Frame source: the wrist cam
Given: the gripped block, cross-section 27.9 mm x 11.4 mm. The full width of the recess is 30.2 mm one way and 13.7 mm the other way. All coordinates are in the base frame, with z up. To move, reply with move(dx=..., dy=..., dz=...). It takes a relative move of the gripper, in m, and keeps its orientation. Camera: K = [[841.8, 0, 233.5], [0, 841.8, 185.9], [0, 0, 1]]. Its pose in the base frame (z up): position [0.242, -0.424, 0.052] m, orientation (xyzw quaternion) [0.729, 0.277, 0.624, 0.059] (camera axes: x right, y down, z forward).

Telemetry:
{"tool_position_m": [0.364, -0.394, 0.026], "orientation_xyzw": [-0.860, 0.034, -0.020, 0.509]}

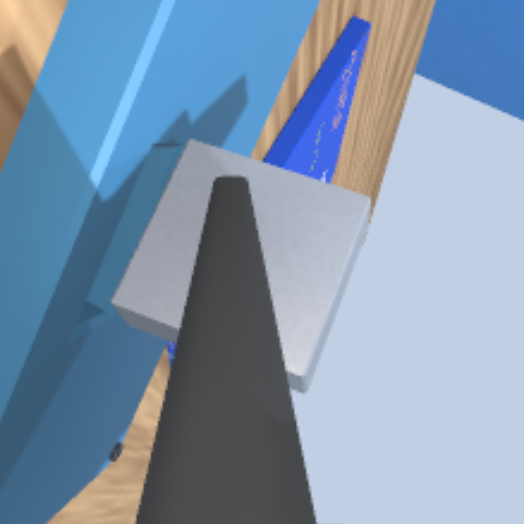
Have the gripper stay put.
move(dx=0.000, dy=0.000, dz=0.000)
